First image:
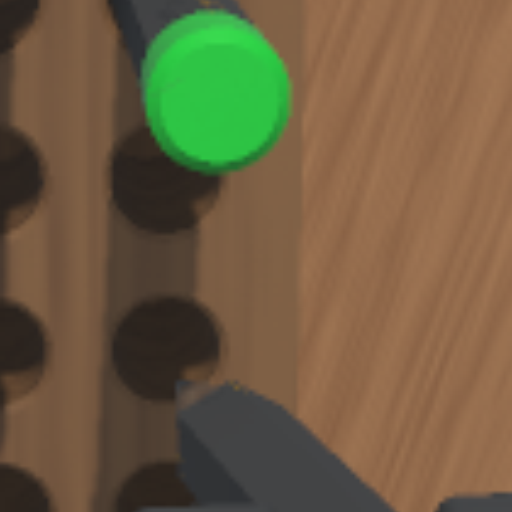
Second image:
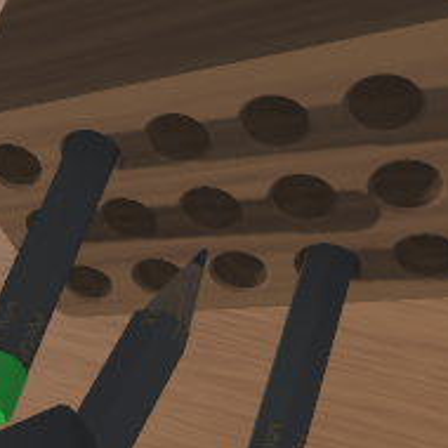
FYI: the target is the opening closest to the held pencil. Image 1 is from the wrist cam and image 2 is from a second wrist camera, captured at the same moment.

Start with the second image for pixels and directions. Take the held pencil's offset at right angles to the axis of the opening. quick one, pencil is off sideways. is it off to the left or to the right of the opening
to the left
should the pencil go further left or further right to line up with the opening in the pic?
further right
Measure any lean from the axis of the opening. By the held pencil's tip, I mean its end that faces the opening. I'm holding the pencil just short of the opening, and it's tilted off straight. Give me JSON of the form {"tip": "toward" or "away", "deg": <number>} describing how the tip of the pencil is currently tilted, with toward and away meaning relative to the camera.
{"tip": "away", "deg": 5}
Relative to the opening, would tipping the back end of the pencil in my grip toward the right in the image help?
Yes
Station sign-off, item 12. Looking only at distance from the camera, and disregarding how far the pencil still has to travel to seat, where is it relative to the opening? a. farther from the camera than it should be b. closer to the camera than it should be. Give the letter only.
a
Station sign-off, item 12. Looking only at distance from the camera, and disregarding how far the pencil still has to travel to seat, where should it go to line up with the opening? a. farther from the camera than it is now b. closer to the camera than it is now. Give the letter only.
b
